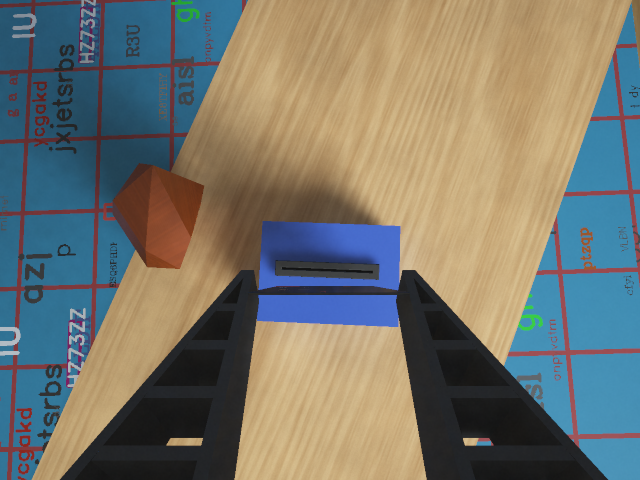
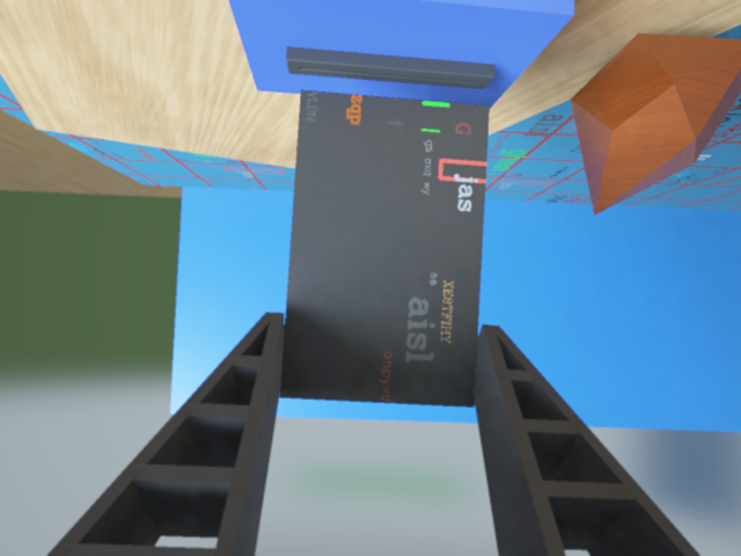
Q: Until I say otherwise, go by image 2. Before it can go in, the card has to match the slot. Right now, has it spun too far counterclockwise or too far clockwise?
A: counterclockwise
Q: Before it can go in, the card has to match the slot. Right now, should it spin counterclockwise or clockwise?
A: clockwise
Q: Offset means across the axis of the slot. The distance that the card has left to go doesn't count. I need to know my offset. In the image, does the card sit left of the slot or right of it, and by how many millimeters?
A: Right of it, 1.9 mm
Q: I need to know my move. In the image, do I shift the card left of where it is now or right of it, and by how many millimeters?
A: Left of it, 1.9 mm
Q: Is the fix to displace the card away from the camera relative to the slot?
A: Yes
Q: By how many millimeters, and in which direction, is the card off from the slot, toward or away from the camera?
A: 9.6 mm toward the camera
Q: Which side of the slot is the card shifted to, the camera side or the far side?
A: The camera side, 9.6 mm.
